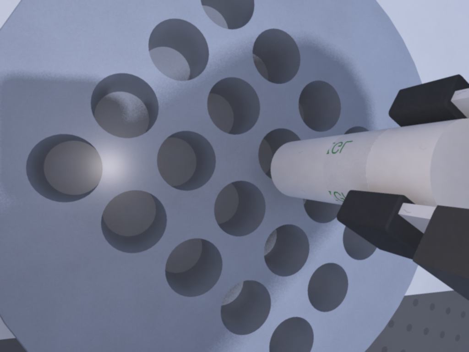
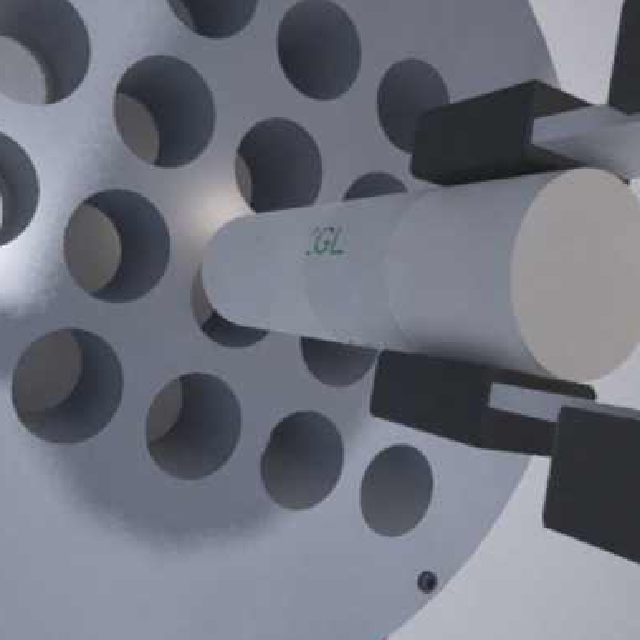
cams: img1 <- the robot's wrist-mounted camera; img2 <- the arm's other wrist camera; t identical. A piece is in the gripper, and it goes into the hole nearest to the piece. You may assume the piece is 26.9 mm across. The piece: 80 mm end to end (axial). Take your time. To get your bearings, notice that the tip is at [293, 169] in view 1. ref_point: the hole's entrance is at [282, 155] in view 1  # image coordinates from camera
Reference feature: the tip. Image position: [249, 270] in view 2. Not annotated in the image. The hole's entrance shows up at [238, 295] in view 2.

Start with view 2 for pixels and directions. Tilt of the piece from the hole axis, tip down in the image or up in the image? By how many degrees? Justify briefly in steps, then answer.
Tip at [249, 270]
50 mm back along its center line: [406, 273]
If it were straight, that would be at [407, 272]
The difference has a component of 0.8 px down in the image
At about 5.9 px/mm, that's 0.8 / 5.9 = 0.1 mm
Its back end leans asin(0.1 / 50) = 0° that way
So: 0°
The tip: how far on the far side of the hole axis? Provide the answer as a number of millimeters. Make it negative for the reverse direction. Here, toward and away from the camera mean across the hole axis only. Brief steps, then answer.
View 2: tip at [249, 270], hole at [238, 295]
View 1: tip at [293, 169], hole at [282, 155]
Let g be the gap along the axis, d the offset away from view 2's camera, and s the offset downward in view 2
s ≈ -6.4 mm
In view 2 it looks 2.1 mm out along the axis: 0.51 g + 0.86 d + 0.03 s = 2.1
In view 1 it looks 5.2 mm out along the axis: 0.51 g - 0.77 d + 0.4 s = 5.2
Solving: g = 10.2 mm, d = -3.4 mm
So: -3.4
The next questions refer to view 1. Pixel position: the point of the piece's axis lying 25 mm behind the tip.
[327, 169]
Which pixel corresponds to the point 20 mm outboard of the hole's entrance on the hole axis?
[304, 153]
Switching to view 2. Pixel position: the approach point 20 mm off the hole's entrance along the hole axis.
[283, 299]
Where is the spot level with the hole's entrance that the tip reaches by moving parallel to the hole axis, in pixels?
[228, 270]
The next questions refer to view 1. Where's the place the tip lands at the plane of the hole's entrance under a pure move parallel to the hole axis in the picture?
[283, 168]
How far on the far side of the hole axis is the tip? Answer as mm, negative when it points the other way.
0.4
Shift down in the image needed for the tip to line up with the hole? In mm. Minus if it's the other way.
-7.2
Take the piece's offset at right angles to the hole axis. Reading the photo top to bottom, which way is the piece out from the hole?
Toward the bottom
